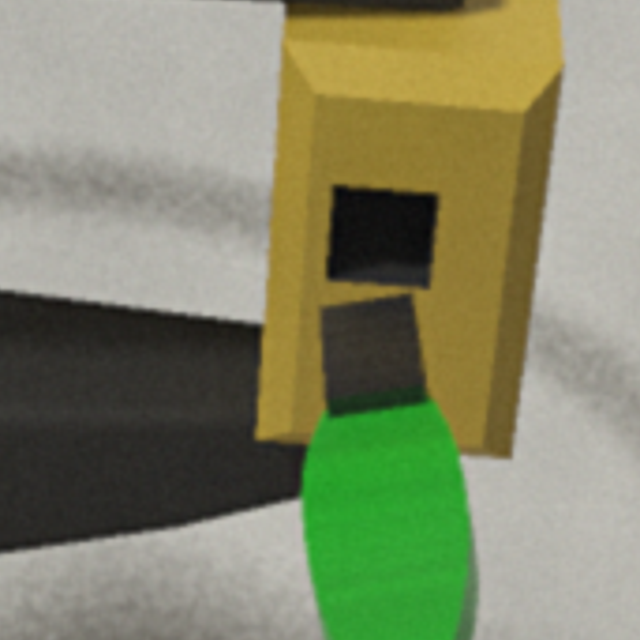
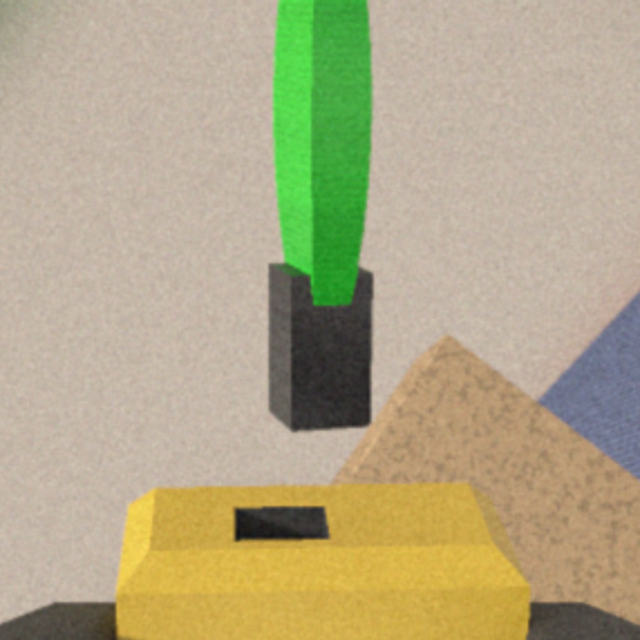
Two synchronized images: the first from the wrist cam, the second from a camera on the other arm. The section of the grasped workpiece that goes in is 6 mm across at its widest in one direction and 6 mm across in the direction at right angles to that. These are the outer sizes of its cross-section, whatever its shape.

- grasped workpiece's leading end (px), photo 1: (372, 338)
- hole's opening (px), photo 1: (381, 237)
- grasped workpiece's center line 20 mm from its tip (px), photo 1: (388, 515)
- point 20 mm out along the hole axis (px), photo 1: (376, 397)
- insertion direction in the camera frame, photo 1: [0.01, -0.63, 0.78]
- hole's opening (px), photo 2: (280, 523)
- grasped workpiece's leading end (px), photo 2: (318, 420)
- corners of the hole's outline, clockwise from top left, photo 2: (234, 507), (323, 506), (329, 539), (235, 540)
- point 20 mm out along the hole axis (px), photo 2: (279, 261)
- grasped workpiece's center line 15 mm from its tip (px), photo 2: (320, 214)
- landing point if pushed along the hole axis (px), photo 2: (318, 523)
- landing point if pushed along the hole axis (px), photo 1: (375, 275)

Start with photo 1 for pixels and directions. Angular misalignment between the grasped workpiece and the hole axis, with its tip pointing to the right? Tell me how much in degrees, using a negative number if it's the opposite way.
-4

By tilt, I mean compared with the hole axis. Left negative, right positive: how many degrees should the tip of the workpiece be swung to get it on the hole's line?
4°

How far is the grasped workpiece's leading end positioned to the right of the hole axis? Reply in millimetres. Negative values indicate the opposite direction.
-0.4

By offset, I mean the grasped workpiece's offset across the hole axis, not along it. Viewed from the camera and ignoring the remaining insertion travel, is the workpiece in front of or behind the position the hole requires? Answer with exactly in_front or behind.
behind

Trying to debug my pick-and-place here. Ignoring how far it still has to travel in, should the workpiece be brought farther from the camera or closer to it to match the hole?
Closer

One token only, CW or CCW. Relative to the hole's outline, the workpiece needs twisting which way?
CW

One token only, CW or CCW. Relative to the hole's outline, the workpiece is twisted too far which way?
CCW
